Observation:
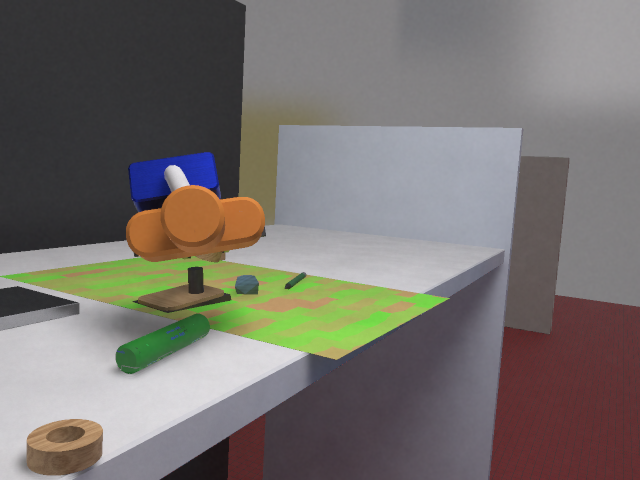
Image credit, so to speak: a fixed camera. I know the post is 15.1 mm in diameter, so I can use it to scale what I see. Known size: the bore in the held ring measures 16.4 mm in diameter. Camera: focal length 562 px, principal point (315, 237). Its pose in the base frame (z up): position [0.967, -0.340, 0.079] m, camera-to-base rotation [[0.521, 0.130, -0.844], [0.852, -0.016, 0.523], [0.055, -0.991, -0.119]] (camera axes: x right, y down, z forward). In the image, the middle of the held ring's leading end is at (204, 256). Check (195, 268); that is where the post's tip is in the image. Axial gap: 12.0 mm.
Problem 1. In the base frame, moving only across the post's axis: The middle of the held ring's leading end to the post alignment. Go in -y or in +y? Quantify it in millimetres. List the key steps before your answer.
Move right ≈ -9.1 mm, along [0.33, 0.94, 0.06]
Move away from the camera ≈ 0.6 mm, along [-0.94, 0.33, 0.05]
y: -9.1 × 0.94 + 0.6 × 0.33 = -8.4 mm
Final answer: -y, 8.4 mm
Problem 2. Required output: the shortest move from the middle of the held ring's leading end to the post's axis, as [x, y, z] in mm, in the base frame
[-3.6, -8.3, -0.6]
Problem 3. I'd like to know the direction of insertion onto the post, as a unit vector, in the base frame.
[-0.03, 0.08, -1.00]
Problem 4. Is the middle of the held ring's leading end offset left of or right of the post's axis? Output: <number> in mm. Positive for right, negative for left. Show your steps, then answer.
Leading end at (204, 256), post at (195, 268)
Gap along the axis ≈ 12.0 mm
Pushed straight on, it lands at (204, 268)
Its miss has a component of 9.2 px right
Scale that way ≈ 1.02 px/mm
Offset = 9.2 / 1.02 = 9.0 mm
Final answer: 9.0
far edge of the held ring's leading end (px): (203, 253)
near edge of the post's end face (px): (195, 270)
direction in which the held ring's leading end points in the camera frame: [-0.35, 0.93, 0.10]
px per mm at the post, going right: 1.0
